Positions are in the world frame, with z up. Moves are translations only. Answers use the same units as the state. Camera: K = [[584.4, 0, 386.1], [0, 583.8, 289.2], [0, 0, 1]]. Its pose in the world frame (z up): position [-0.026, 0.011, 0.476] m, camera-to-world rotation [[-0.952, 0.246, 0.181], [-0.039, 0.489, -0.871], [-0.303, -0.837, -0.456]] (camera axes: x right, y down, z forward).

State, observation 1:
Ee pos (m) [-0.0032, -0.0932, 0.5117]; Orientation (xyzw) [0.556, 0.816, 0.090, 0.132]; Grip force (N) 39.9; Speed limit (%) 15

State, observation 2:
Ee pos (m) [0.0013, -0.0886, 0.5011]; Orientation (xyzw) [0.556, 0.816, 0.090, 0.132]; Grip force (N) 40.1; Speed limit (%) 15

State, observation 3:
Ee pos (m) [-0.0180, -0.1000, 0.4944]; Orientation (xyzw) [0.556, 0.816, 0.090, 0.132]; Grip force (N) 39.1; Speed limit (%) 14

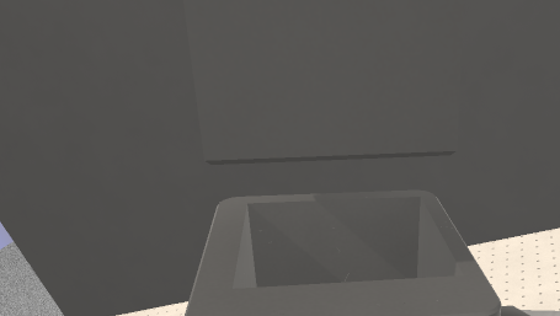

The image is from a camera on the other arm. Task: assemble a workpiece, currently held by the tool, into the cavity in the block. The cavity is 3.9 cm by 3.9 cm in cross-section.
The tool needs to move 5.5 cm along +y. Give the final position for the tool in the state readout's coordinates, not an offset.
[-0.0180, -0.0450, 0.4944]

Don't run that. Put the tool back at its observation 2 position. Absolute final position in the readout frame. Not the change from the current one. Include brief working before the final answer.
Now at [-0.0180, -0.1000, 0.4944]
Move by [0.0193, 0.0114, 0.0067]
x: -0.0180 + 0.0193 = 0.0013
y: -0.1000 + 0.0114 = -0.0886
z: 0.4944 + 0.0067 = 0.5011
Answer: [0.0013, -0.0886, 0.5011]

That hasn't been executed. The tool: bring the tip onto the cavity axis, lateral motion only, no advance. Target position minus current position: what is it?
[-0.0025, 0.0004, -0.0008]
